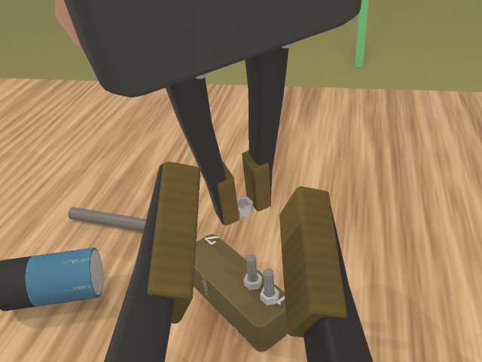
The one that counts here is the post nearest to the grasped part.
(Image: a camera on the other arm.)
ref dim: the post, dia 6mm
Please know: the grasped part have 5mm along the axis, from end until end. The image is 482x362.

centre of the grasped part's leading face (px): (243, 209)
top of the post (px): (250, 257)
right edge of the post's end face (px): (256, 256)
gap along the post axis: 3.29 cm
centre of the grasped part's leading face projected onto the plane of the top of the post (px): (247, 253)
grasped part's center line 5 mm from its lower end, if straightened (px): (243, 202)

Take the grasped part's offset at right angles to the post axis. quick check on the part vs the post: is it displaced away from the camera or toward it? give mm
away from the camera, 3.4 mm

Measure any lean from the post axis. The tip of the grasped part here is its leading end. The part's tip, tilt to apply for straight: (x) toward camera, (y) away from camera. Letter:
x

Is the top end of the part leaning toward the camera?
Yes

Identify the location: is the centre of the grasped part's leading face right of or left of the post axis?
left
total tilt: 12°
